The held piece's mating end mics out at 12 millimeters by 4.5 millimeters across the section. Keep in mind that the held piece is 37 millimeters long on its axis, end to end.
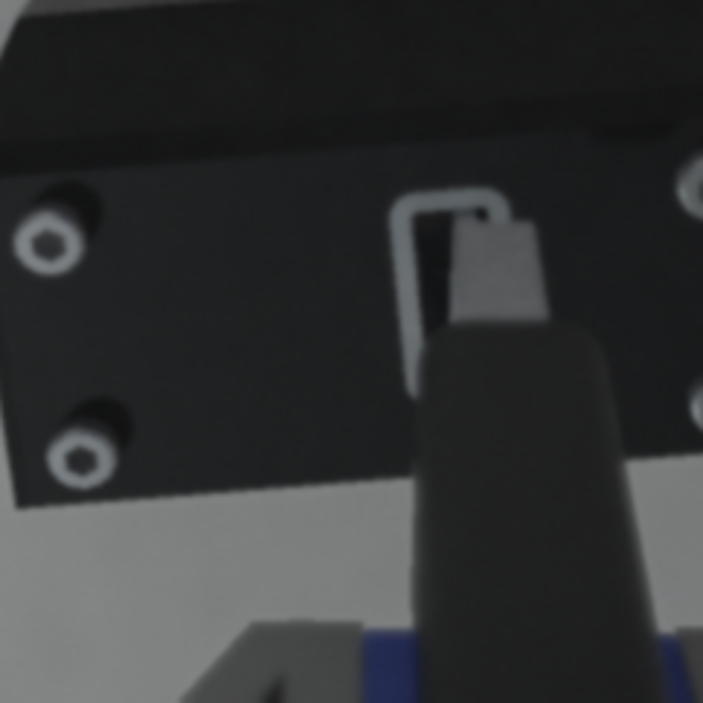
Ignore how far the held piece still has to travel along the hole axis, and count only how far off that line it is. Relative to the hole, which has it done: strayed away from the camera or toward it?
toward
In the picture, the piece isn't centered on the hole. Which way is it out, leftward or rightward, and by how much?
Rightward, 2 mm
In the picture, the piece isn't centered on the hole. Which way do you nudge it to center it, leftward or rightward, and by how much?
Leftward, 2 mm
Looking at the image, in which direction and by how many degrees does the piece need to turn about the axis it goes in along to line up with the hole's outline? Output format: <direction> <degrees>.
counterclockwise 6
